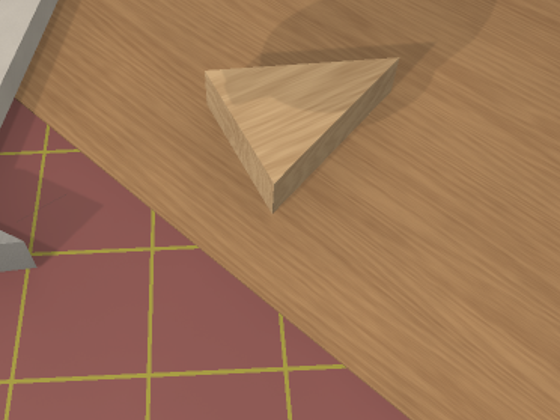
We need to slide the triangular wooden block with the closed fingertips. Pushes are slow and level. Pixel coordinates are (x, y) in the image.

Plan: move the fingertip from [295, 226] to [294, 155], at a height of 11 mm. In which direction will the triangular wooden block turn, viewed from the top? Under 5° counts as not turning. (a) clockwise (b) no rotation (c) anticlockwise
a
